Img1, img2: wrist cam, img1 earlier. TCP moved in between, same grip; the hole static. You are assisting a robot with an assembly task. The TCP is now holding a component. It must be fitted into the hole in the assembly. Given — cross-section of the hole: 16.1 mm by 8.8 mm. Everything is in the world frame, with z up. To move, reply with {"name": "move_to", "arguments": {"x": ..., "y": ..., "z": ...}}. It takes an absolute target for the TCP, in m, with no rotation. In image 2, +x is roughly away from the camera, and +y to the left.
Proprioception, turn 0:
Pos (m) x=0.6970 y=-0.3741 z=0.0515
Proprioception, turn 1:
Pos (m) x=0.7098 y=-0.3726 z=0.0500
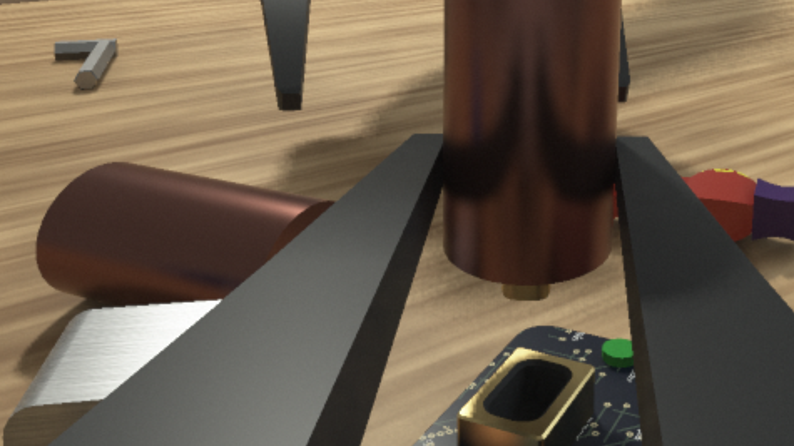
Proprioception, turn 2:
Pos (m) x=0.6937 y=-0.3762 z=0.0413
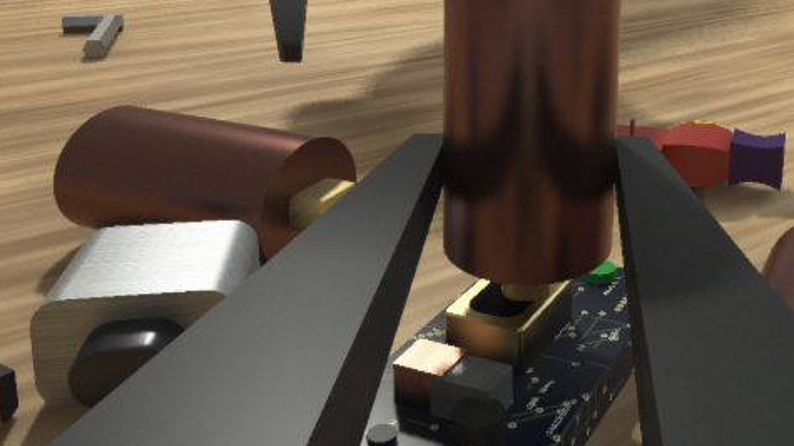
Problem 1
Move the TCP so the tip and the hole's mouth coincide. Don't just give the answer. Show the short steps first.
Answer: Now at x=0.6937 y=-0.3762 z=0.0413
Move by x=0.0014 y=0.0029 z=-0.0029
x: 0.6937 + 0.0014 = 0.6951
y: -0.3762 + 0.0029 = -0.3733
z: 0.0413 - 0.0029 = 0.0384
So: {"name": "move_to", "arguments": {"x": 0.6951, "y": -0.3733, "z": 0.0384}}
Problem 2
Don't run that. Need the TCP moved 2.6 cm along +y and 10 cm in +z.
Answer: {"name": "move_to", "arguments": {"x": 0.6937, "y": -0.3502, "z": 0.1413}}
